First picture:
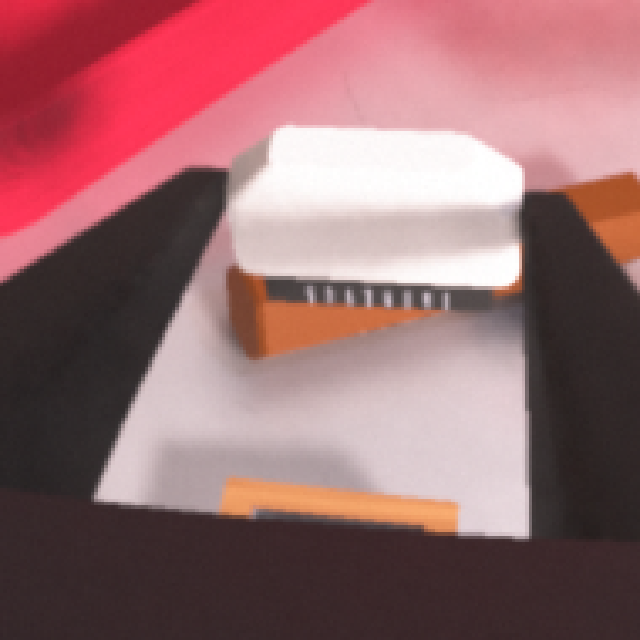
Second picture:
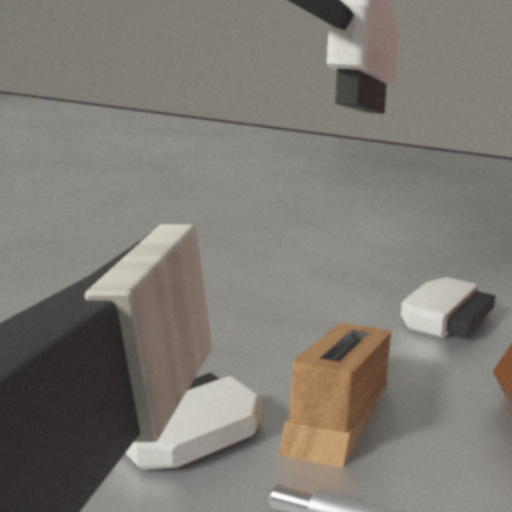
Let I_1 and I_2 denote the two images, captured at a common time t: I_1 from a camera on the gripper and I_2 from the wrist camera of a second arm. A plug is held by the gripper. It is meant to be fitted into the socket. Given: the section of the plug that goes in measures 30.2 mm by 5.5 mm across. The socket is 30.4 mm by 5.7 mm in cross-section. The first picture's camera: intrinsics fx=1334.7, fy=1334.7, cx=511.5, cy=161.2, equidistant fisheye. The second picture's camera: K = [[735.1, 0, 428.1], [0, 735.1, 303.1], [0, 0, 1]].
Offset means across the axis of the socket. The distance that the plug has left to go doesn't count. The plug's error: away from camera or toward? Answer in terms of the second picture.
Toward the camera.
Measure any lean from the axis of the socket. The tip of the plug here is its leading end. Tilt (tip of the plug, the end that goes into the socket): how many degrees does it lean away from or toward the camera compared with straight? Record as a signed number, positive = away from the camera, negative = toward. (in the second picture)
-3°
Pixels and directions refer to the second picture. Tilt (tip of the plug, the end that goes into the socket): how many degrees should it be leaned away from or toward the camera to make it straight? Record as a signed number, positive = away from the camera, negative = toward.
3°
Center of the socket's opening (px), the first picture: (336, 531)
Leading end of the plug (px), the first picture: (380, 292)
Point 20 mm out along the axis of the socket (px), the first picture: (332, 471)
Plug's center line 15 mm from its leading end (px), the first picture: (376, 219)
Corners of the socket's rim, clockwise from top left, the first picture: (253, 507), (424, 526), (421, 554), (247, 535)
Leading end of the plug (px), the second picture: (361, 109)
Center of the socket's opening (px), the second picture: (346, 344)
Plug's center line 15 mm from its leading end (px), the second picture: (365, 48)
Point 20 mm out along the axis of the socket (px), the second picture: (351, 277)
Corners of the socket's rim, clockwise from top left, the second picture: (319, 358), (352, 329), (369, 332), (339, 362)
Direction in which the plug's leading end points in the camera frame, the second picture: [-0.08, 0.98, 0.20]
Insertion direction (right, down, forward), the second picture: [-0.11, 0.96, 0.25]
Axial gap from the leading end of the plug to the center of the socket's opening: 65.9 mm
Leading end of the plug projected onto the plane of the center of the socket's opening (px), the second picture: (341, 352)
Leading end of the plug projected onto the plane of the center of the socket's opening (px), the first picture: (380, 530)
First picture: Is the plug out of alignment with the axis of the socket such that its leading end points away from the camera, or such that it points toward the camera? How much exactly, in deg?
Away, 2 degrees
